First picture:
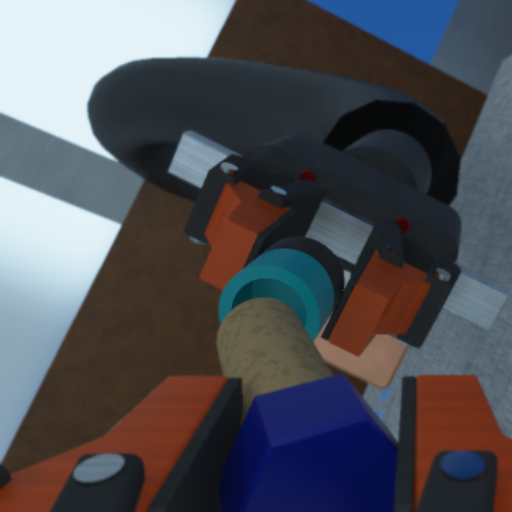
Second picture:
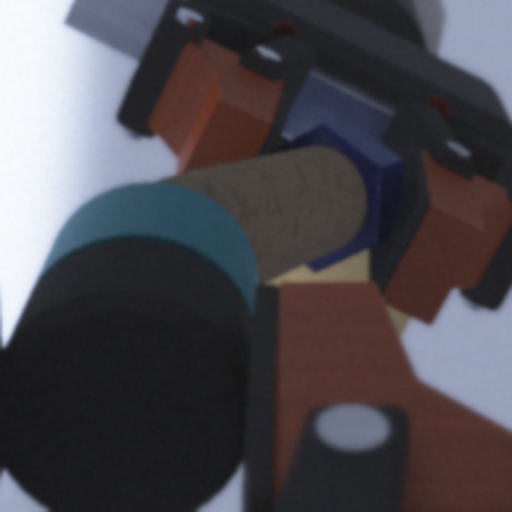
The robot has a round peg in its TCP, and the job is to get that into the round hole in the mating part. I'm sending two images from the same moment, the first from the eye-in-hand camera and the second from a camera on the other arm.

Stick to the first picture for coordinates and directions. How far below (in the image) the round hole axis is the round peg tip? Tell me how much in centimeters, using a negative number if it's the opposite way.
0.0
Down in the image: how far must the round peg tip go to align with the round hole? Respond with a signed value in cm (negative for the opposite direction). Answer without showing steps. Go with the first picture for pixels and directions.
0.0
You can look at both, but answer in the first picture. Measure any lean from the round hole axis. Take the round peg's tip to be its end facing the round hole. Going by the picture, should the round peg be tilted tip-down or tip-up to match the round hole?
tip-up
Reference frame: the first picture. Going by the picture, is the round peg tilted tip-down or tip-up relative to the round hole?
tip-down
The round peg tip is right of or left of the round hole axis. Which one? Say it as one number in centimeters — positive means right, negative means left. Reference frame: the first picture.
0.3
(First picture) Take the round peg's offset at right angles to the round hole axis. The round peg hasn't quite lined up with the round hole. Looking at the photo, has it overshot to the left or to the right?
It has overshot to the right.
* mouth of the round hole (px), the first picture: (268, 315)
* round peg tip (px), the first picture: (259, 337)
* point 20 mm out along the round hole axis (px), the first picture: (230, 358)
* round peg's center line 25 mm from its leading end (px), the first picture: (283, 394)
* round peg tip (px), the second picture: (181, 244)
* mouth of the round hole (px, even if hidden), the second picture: (151, 281)
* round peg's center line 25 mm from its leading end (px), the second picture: (271, 214)
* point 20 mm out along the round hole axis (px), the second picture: (169, 203)
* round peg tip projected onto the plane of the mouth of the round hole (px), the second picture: (171, 295)
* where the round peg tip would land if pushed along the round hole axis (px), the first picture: (280, 313)
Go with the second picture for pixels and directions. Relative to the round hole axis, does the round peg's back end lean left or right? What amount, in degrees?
27.7° right
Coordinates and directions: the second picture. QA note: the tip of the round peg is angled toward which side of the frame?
Left
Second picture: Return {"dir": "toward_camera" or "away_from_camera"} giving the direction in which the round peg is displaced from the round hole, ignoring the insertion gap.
{"dir": "away_from_camera"}
